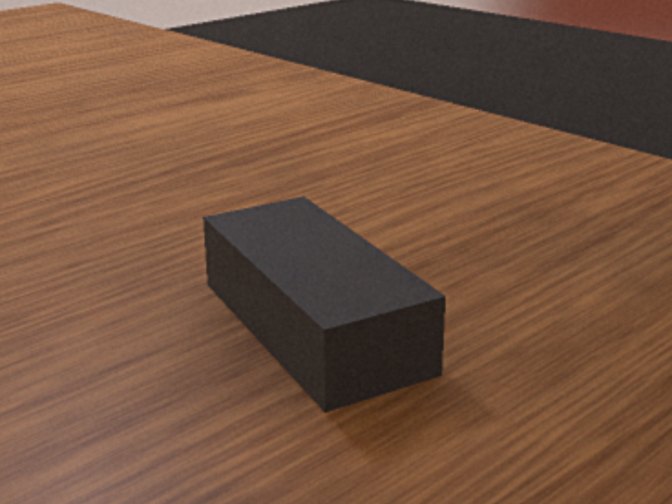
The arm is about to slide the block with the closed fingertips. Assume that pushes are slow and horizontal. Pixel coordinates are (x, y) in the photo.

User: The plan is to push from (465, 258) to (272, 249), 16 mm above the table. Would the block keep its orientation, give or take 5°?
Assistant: No
